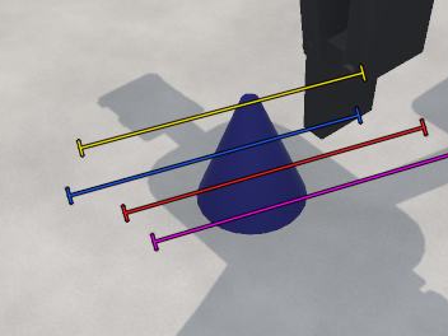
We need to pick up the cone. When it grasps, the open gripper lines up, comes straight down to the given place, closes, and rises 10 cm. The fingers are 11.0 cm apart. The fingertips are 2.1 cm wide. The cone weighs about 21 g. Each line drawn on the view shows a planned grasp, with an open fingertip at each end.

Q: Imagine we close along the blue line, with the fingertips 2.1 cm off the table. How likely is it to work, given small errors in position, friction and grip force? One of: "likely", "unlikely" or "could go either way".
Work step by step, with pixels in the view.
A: Open fingertips: (69, 195) and (358, 115)
Way in: clear.
The fingers overlap it by 2.5 cm from their tips.
Width at the pads: 2.4 cm
Once gripped, the pads press on it about 20° from head-on.
Weight: about 21 g
Center of mass: (251, 168), 0.2 cm horizontally from the middle of where it's gripped
The pads can hold that.
Answer: likely
